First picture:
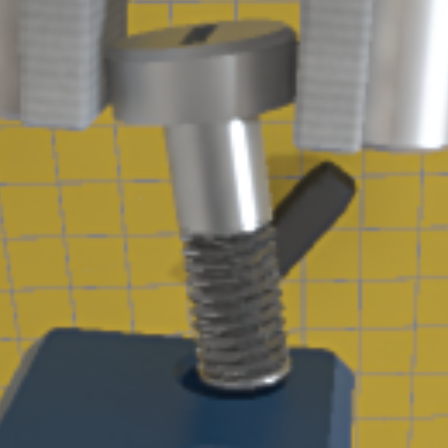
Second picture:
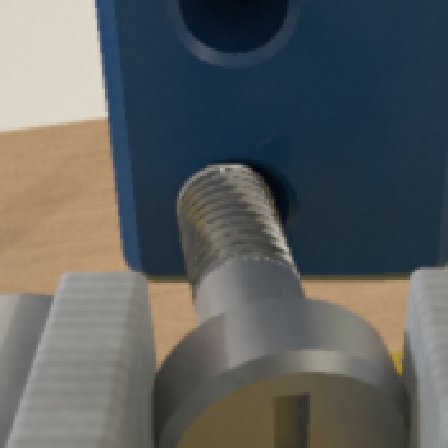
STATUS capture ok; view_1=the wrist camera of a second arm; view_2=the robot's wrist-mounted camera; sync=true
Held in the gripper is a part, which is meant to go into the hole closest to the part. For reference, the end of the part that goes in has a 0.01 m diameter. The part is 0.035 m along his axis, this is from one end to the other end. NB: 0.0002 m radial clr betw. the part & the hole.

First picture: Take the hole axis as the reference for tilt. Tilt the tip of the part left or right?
Left
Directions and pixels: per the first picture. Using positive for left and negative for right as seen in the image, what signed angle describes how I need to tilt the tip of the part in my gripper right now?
10°
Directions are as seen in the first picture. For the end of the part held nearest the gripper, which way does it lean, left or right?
left
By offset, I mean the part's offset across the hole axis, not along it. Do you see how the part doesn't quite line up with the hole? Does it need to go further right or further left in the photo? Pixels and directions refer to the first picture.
It needs to go further left.
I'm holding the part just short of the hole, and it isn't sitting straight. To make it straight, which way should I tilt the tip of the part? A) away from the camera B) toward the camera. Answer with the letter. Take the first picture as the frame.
A
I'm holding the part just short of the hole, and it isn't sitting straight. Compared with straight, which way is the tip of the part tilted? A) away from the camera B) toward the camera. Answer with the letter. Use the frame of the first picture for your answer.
B
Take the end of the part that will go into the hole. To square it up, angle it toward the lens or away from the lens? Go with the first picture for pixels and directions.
Away from the lens
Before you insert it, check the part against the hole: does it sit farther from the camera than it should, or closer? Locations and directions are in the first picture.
Closer
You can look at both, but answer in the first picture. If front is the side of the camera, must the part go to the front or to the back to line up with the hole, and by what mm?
To the back, 1.7 mm.
